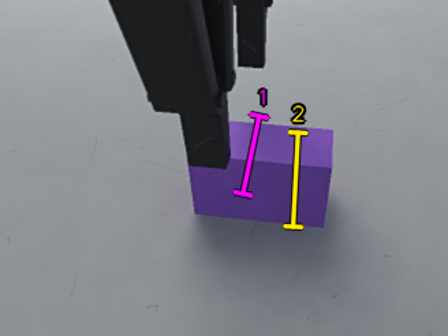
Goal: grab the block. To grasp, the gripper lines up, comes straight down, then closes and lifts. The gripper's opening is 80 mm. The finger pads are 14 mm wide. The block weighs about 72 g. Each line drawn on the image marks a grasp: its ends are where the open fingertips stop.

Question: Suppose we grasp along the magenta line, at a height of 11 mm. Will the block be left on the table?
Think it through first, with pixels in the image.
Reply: Open fingertips: [242, 193] and [259, 116]
Way in: a finger hits the block at [256, 152].
Answer: Yes.
